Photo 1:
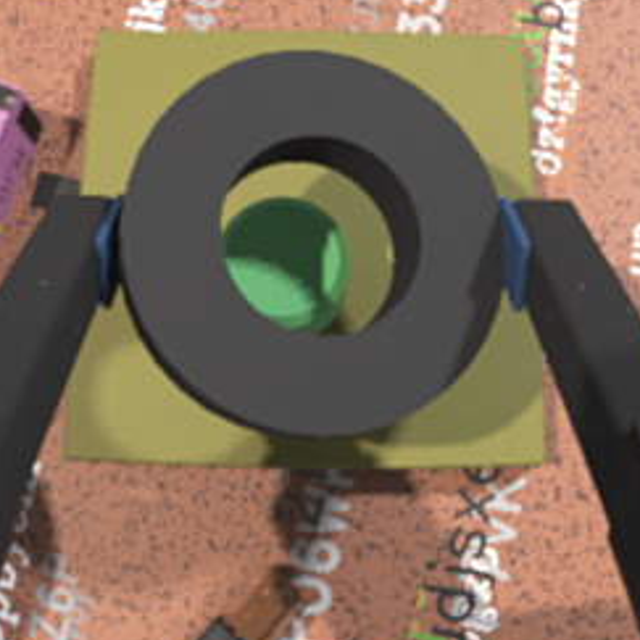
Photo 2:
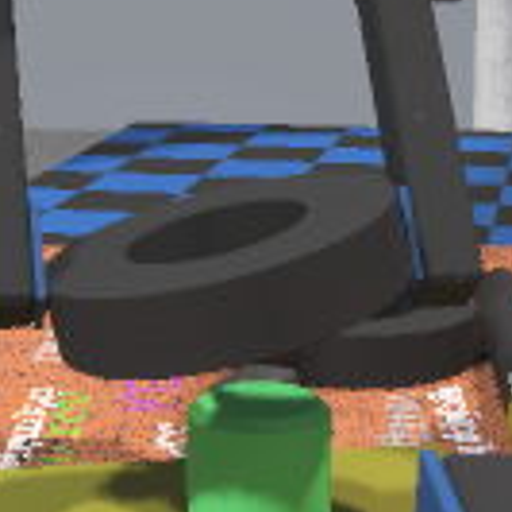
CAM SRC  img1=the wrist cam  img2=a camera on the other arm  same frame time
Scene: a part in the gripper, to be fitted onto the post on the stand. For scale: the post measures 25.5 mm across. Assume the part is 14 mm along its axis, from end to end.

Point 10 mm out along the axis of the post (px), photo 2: (260,344)
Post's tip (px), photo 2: (259,399)
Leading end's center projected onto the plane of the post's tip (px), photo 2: (234,396)
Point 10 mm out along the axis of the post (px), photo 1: (279,246)
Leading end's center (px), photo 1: (302,253)
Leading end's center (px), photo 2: (234,308)
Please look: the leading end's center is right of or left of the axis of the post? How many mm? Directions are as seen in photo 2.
4.5 mm left
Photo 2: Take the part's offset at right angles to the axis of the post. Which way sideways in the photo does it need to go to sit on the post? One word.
right
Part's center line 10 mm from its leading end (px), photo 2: (220,253)
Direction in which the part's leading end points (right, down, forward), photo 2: [0.25, 0.92, 0.32]
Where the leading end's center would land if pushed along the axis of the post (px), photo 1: (303,272)
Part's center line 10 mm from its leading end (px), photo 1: (317,239)
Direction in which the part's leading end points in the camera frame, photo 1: [-0.26, 0.32, 0.91]
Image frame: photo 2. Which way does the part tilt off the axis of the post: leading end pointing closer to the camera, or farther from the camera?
Farther
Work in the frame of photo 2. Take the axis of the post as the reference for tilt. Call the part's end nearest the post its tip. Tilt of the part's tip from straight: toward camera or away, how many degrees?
Away, 3.0°
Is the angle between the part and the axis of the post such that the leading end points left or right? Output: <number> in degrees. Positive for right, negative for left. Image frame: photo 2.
13.5
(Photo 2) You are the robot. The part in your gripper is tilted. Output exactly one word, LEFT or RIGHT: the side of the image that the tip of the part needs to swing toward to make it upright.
LEFT
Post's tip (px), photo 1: (281,259)
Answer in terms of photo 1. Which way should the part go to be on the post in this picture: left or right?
left
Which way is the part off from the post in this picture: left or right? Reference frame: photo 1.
right
